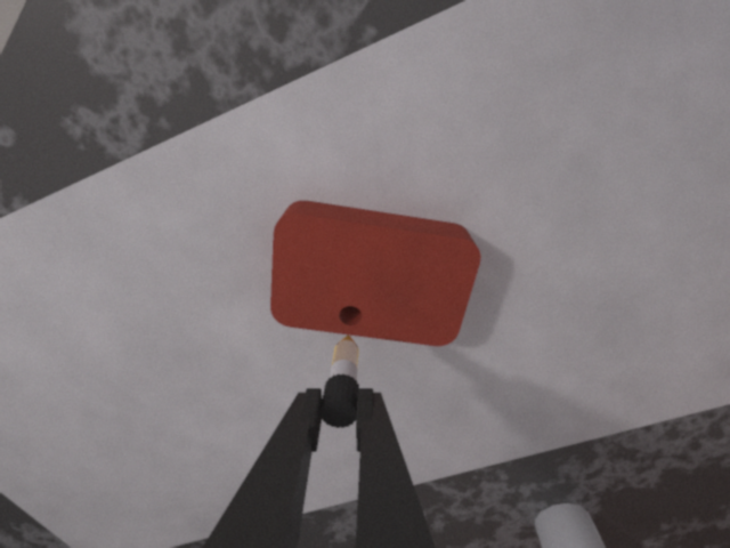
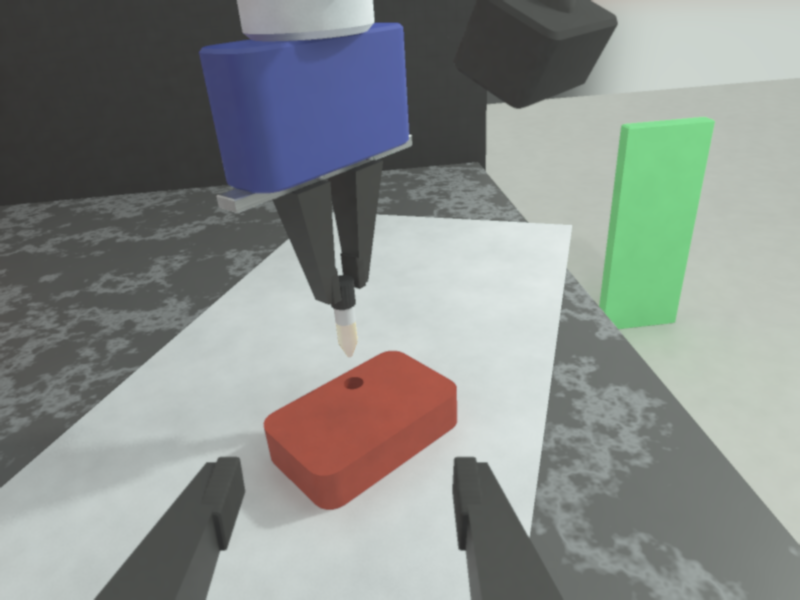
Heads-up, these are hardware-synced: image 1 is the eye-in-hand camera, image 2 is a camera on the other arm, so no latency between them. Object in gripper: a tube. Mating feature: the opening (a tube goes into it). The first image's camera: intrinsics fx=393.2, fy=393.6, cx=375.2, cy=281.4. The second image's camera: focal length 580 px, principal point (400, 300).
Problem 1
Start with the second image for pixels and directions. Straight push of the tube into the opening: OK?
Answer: Yes. It's lined up and straight, so guide it straight in.
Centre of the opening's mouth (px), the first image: (350, 315)
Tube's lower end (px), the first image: (348, 337)
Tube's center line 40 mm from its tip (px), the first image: (341, 396)
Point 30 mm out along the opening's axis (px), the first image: (346, 350)
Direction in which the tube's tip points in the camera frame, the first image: [0.01, -0.45, 0.89]
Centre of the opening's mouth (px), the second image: (353, 383)
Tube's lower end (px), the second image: (349, 356)
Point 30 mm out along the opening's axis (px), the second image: (348, 340)
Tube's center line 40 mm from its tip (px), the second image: (342, 295)
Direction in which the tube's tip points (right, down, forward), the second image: [0.06, 0.87, 0.48]
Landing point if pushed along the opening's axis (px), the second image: (353, 382)
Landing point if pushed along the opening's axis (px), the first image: (350, 316)
